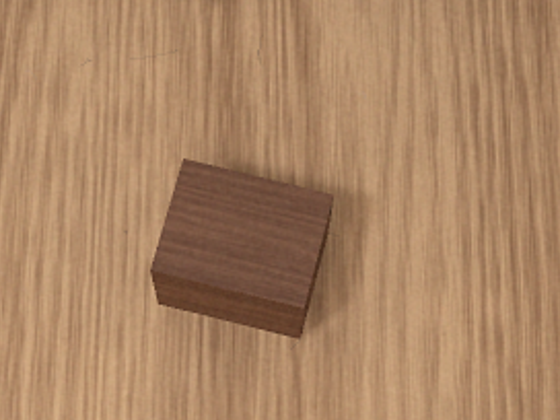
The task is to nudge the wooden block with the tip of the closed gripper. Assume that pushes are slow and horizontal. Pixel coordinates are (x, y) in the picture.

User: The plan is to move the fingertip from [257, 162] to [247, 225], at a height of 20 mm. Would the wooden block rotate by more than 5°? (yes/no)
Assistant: no
